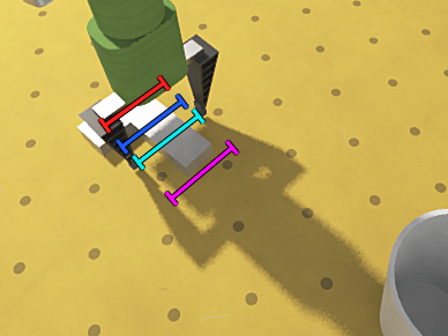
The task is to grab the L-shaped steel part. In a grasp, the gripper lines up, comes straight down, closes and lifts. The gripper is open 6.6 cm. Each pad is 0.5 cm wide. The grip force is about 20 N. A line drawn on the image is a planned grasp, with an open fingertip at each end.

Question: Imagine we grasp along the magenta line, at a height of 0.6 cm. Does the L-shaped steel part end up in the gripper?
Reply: No.
